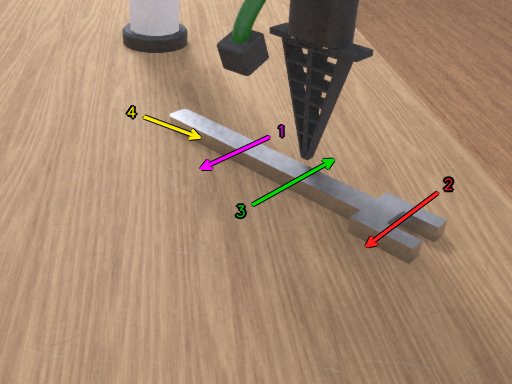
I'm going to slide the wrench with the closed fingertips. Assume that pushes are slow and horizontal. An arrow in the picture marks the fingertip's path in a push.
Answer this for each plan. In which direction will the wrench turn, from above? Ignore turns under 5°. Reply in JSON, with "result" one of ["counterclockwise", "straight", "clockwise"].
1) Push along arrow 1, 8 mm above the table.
{"result": "counterclockwise"}
